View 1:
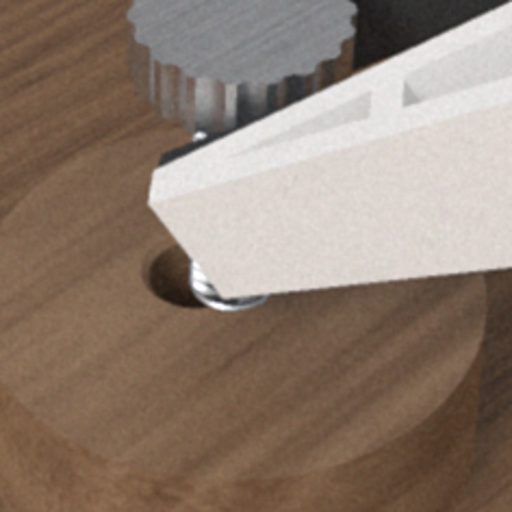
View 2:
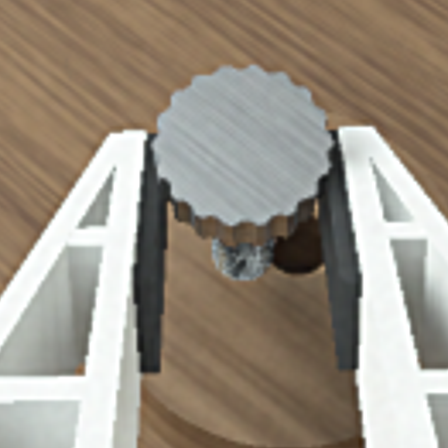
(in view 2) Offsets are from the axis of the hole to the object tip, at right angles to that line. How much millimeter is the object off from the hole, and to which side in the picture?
6.9 mm to the left

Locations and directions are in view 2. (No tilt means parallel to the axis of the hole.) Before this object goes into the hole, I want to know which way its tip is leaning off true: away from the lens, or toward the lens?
Away from the lens

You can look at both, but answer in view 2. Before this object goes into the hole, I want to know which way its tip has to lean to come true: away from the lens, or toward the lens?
Toward the lens

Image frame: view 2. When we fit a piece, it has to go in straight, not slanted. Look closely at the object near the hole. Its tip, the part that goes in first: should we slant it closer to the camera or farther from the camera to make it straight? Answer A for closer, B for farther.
A

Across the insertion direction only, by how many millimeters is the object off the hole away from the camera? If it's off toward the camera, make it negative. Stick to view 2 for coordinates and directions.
-4.8 mm

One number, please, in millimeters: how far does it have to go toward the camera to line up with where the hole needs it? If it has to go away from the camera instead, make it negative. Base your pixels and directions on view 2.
-4.8 mm
